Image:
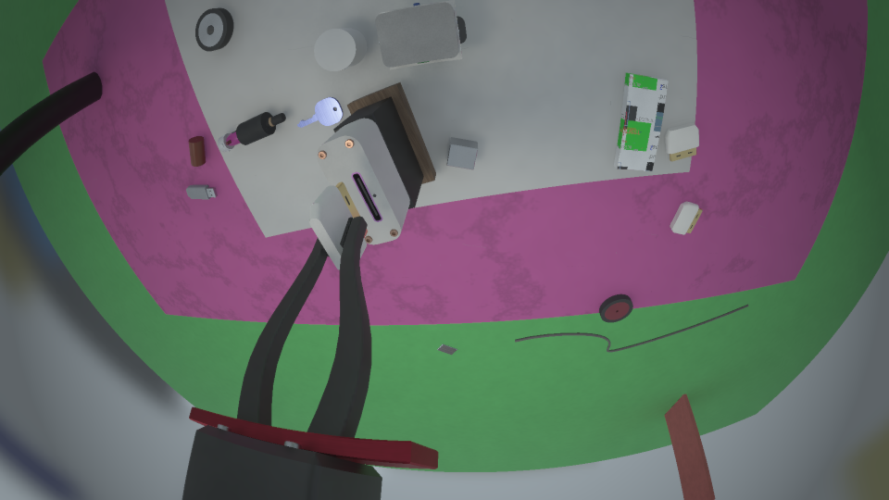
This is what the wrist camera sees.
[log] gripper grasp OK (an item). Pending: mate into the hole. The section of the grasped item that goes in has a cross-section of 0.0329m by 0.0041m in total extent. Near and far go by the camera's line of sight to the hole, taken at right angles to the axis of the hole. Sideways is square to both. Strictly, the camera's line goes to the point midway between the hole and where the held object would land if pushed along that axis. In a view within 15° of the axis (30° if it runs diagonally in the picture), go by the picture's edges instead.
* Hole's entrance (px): x=367, y=197
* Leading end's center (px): x=353, y=208
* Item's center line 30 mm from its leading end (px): x=330, y=243
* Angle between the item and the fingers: 10°
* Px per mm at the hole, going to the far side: 1.4
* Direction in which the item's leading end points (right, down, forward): [0.13, -0.63, 0.77]
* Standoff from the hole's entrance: 19.1 mm
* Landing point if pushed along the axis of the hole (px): x=362, y=191
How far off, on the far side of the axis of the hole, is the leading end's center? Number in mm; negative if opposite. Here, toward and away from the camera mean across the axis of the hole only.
-2.4
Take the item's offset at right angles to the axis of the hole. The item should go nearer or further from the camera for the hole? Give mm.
Further, 2.4 mm.
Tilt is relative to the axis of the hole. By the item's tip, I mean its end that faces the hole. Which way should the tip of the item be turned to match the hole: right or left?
Left
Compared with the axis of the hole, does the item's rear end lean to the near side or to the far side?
Far side
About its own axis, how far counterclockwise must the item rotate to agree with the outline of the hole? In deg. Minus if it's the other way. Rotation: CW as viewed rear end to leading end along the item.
2
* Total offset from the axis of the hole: 4.8 mm
